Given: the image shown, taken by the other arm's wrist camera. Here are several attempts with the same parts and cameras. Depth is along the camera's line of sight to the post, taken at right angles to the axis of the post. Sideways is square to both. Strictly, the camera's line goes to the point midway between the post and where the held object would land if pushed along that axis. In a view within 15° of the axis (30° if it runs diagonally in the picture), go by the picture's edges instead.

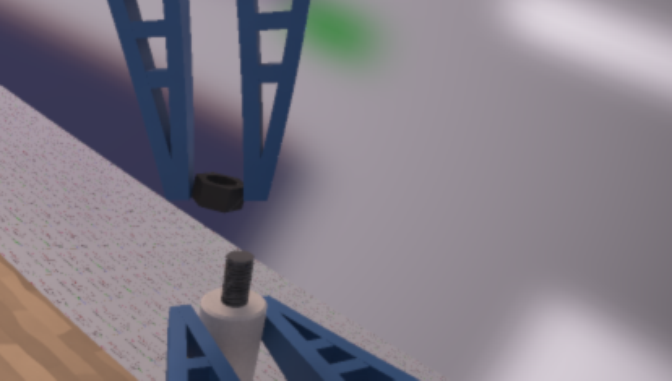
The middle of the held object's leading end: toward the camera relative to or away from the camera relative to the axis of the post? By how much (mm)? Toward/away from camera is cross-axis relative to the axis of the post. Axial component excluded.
4 mm away
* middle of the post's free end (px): [240, 255]

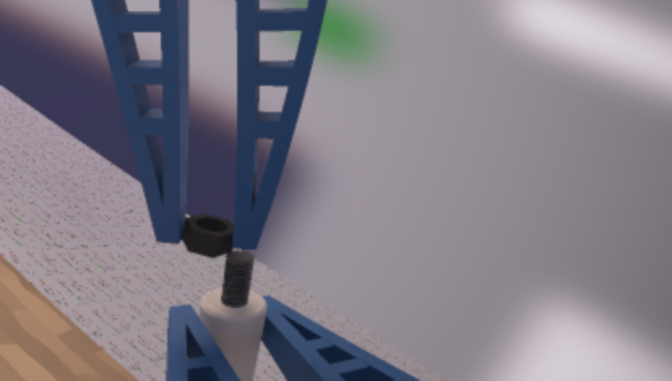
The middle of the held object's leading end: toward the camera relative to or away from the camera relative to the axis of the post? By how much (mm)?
2 mm away
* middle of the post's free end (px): [240, 255]

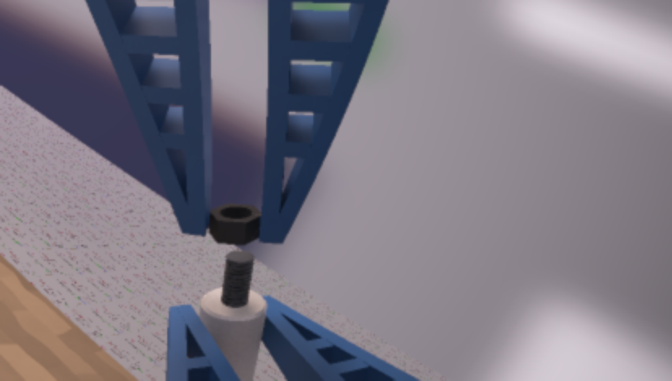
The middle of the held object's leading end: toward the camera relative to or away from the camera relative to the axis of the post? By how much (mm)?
1 mm away
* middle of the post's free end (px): [240, 255]

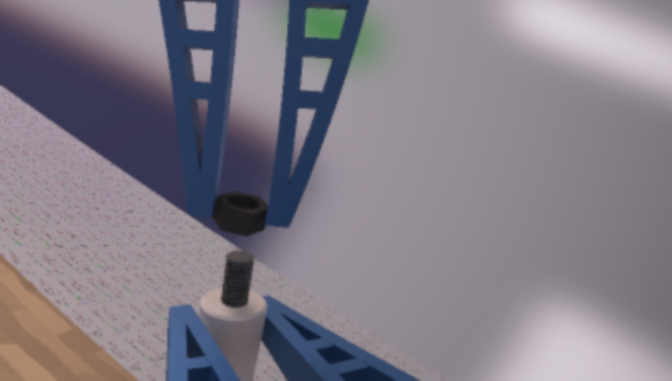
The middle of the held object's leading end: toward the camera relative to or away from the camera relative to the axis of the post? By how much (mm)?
1 mm away
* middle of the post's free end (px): [240, 255]

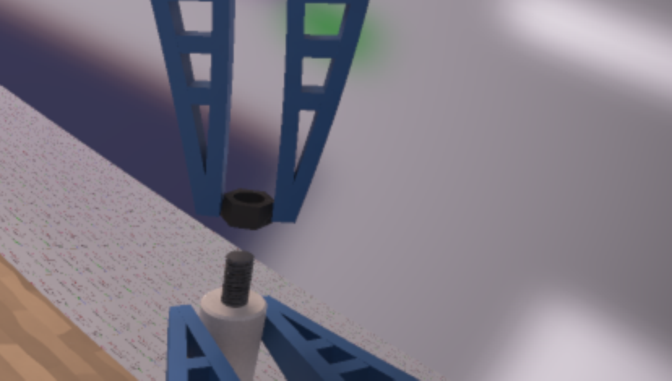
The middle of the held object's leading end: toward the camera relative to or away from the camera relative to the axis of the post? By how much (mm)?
4 mm away
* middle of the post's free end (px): [240, 255]

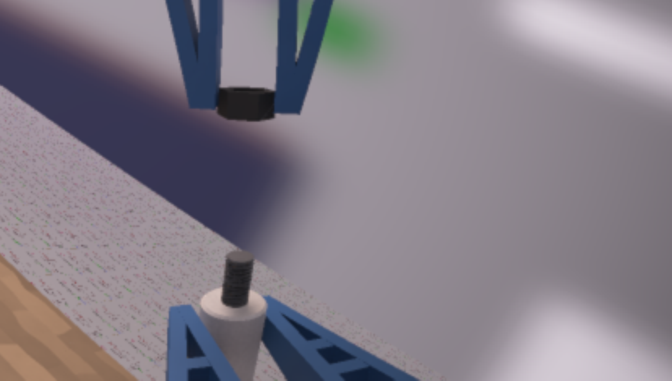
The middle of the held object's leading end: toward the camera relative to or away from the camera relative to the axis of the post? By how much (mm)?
3 mm toward
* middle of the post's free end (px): [240, 255]

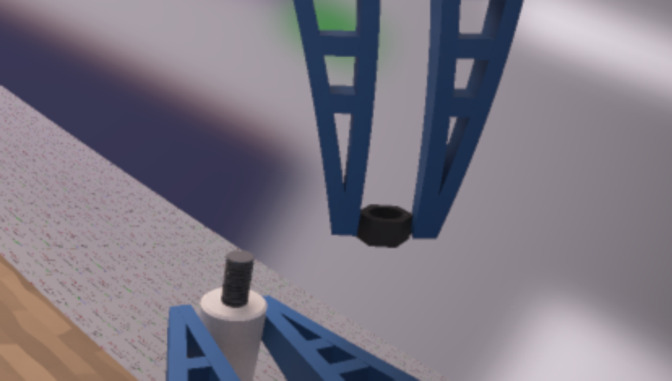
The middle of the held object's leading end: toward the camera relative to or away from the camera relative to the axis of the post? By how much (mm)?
3 mm toward
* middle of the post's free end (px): [240, 255]

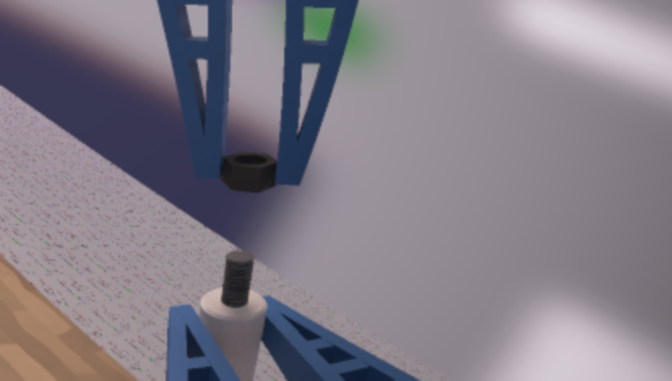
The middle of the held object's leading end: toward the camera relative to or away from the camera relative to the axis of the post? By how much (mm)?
0 mm
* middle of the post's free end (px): [240, 255]
